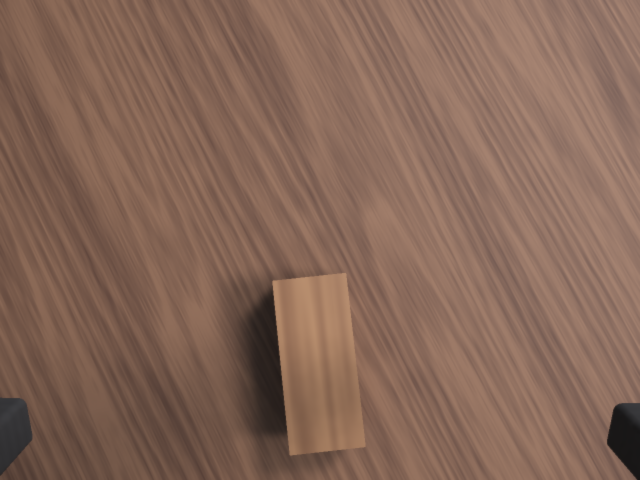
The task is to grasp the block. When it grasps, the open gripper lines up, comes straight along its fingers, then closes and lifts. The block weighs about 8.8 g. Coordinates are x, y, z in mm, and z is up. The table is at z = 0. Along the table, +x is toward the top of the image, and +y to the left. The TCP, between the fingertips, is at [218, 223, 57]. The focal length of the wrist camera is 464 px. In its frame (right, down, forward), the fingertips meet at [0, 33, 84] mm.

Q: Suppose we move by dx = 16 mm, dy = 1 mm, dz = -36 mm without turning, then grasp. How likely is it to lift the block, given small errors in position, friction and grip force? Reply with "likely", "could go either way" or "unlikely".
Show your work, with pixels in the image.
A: Open fingertips: [118, 313] and [517, 317]
Their height above the table: 21 mm
Way in: clear.
Between the pads: nothing. They close 4 mm short of it.
Answer: unlikely

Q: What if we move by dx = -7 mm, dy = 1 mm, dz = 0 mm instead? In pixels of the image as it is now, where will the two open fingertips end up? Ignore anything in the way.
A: [22, 459] and [603, 464]

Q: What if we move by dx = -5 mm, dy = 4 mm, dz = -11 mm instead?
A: [45, 426] and [555, 431]

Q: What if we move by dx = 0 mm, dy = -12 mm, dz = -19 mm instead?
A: [139, 393] and [612, 397]

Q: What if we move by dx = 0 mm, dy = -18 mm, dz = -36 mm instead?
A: [187, 376] and [590, 379]
